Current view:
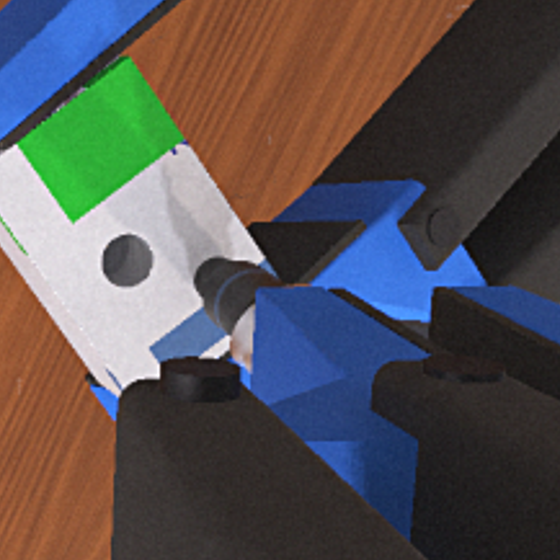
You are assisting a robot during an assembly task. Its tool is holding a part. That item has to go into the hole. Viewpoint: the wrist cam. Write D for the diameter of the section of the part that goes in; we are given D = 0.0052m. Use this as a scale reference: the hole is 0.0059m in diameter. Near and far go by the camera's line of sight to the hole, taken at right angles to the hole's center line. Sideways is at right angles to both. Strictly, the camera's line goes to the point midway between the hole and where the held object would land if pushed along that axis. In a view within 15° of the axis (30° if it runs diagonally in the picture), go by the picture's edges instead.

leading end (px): (216, 279)
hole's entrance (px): (127, 260)
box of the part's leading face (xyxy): [193, 256, 240, 302]
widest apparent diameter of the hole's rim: 54 px
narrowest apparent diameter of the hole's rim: 50 px
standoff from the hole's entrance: 1.3 mm
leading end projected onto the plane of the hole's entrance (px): (212, 277)
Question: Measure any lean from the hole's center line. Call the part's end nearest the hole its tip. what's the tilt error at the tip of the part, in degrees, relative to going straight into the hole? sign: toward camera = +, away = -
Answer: -5°
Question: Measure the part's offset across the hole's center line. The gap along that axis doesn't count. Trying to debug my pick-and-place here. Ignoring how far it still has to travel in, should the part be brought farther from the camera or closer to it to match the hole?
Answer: Closer
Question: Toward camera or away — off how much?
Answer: 9.8 mm away from the camera.
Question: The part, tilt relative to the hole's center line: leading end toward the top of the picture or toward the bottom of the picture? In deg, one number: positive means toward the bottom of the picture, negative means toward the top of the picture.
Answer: -5
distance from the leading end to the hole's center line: 10.0 mm
